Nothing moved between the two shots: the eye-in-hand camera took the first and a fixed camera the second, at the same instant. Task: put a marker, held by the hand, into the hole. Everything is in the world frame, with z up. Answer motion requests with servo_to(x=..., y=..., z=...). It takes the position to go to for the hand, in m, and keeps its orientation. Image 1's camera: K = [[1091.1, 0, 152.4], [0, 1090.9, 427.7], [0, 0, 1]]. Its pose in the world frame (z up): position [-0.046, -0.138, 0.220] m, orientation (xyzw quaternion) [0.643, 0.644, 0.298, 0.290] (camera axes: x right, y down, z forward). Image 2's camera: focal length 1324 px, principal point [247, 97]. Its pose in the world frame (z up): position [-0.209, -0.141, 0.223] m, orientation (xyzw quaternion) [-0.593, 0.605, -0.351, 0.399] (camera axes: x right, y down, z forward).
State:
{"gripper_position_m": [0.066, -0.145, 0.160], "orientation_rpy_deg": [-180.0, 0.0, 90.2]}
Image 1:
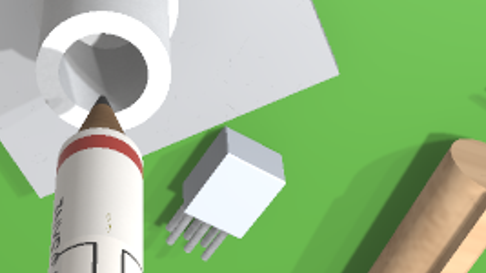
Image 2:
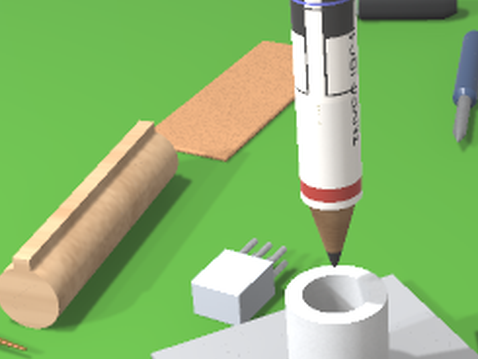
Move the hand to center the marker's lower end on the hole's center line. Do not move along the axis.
servo_to(x=0.066, y=-0.145, z=0.160)

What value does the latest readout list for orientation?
[-180.0, 0.0, 90.2]

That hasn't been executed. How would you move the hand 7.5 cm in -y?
servo_to(x=0.066, y=-0.220, z=0.160)
